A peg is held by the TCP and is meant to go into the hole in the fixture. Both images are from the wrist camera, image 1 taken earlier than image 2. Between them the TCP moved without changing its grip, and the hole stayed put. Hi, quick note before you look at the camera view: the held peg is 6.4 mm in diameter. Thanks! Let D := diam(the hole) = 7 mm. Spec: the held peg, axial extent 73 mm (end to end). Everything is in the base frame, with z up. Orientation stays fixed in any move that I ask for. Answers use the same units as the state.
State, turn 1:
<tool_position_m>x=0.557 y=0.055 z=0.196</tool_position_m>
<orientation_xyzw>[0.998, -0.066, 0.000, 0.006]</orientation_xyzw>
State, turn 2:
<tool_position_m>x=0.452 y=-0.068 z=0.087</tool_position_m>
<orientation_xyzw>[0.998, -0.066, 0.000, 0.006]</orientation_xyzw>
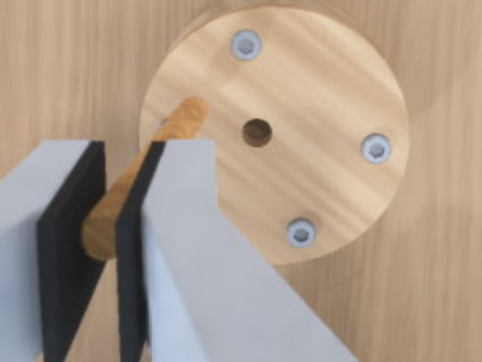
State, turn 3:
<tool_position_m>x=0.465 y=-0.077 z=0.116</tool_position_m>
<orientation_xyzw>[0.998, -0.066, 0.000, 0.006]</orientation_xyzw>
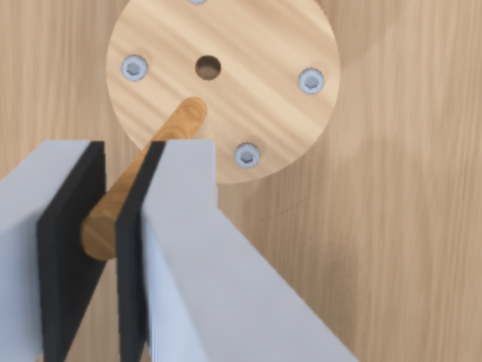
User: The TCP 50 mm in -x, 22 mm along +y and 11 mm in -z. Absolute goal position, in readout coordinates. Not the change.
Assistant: x=0.415 y=-0.055 z=0.105
